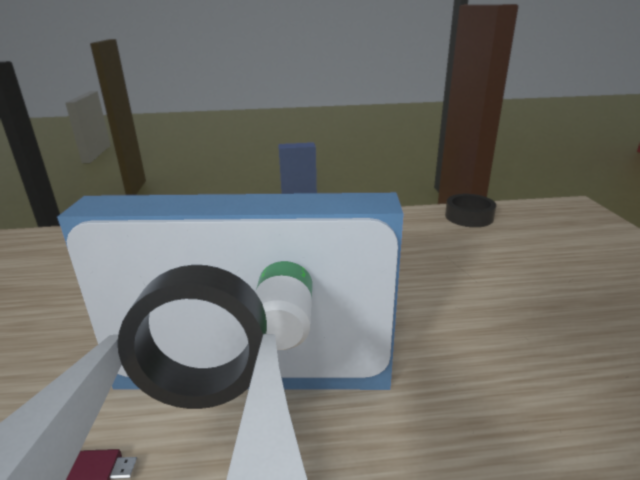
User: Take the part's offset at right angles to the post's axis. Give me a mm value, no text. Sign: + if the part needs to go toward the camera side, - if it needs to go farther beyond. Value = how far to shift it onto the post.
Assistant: -6
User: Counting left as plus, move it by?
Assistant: -22 mm
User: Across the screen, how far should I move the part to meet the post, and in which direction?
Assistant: 22 mm to the right
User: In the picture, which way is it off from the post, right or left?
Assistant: left
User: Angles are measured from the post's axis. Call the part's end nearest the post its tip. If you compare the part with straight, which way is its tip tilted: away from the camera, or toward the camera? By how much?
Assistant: Away from the camera, 10 degrees
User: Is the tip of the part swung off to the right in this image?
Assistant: No.
